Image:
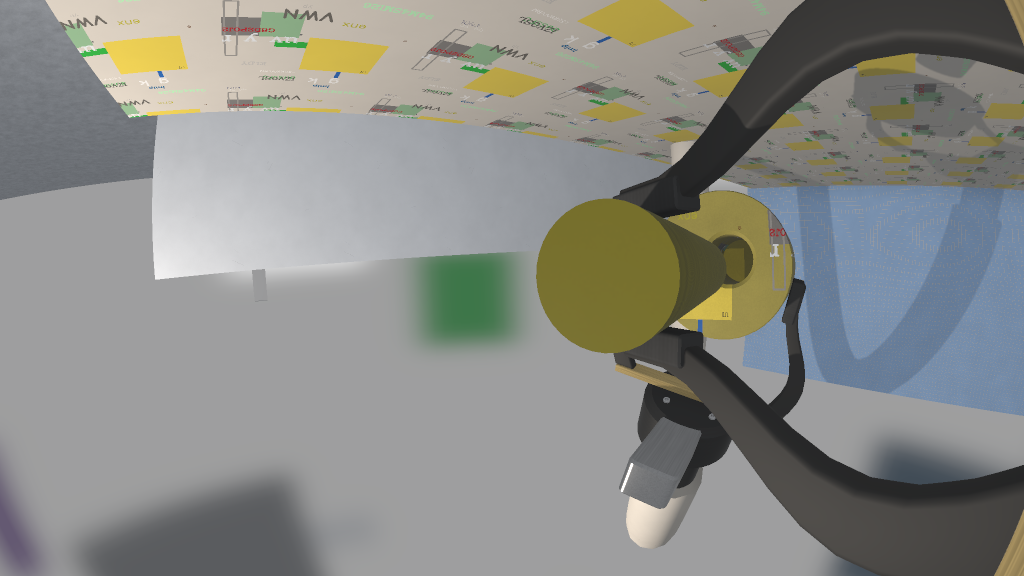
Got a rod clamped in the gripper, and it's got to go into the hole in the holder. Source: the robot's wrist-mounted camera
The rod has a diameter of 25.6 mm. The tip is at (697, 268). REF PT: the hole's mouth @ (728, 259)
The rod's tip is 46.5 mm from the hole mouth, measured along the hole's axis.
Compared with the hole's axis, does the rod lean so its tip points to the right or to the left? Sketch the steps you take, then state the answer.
Tip at (697, 268)
50 mm back along its center line: (676, 270)
If it were straight, that would be at (657, 269)
The difference has a component of 18.9 px to the right
At about 2.94 px/mm, that's 18.9 / 2.94 = 6.4 mm
Its tail end leans asin(6.4 / 50) = 7° that way, so its tip points to the left
Final answer: Left

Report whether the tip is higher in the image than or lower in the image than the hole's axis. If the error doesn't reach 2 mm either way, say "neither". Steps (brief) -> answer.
Tip at (697, 268), hole at (728, 259)
Gap along the axis ≈ 46.5 mm
Pushed straight in, it lands at (719, 268)
Its miss has a component of 9.5 px toward the bottom of the picture
Scale that way ≈ 1.9 px/mm
Offset = 9.5 / 1.9 = 5.0 mm
Final answer: Lower
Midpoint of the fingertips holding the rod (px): (626, 273)
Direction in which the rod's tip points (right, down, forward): [0.56, -0.05, 0.83]
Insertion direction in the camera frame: [0.66, -0.04, 0.75]
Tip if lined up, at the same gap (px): (708, 257)
